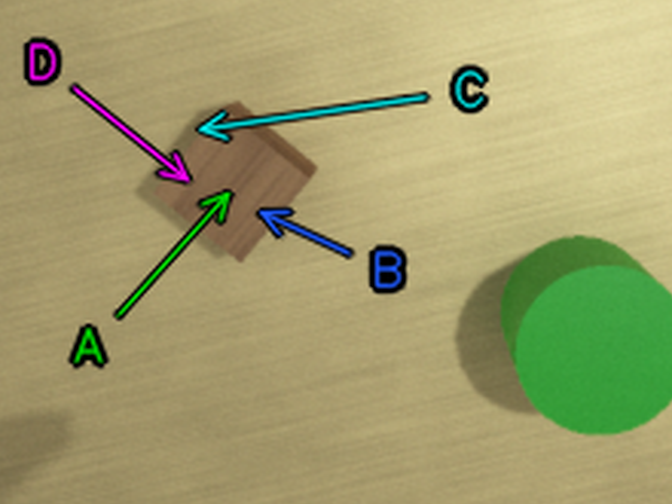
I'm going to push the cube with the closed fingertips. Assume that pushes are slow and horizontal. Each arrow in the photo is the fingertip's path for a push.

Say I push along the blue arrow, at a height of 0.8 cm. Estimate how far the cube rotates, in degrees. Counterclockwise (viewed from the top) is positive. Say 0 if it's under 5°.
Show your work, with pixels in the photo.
The push goes from [349, 253] to [262, 212].
In the photo, it goes mostly left.
The center of mass is at [239, 179]. Projected to the push's height, it's at [242, 176].
The push's line passes below the center of mass.
Pushing left, below the center of mass, turns it clockwise.
Answer: -20
